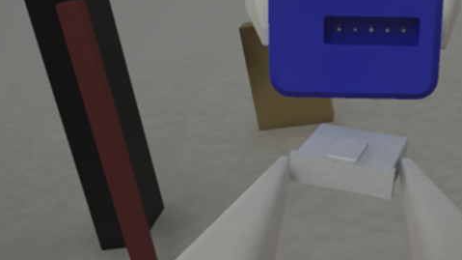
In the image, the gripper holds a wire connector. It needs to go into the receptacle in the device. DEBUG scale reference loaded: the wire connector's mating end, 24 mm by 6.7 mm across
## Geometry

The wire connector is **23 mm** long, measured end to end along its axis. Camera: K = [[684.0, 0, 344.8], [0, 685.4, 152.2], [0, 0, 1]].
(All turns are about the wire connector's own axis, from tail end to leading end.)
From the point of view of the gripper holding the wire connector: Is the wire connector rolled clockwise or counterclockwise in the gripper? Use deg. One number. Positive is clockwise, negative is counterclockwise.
4
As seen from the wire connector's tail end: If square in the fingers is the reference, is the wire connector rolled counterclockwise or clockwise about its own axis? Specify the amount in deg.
4° clockwise
